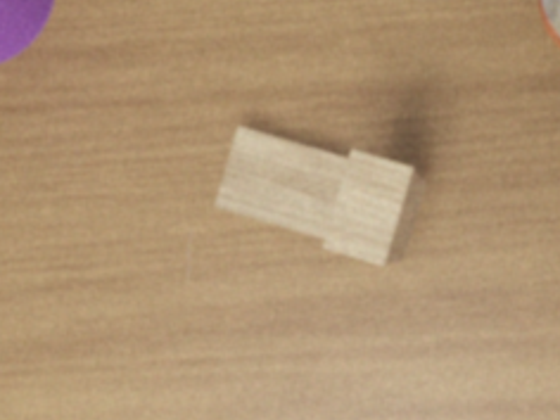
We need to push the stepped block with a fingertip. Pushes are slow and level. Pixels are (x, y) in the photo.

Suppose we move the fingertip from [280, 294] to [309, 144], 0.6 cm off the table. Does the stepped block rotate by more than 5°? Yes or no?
Yes
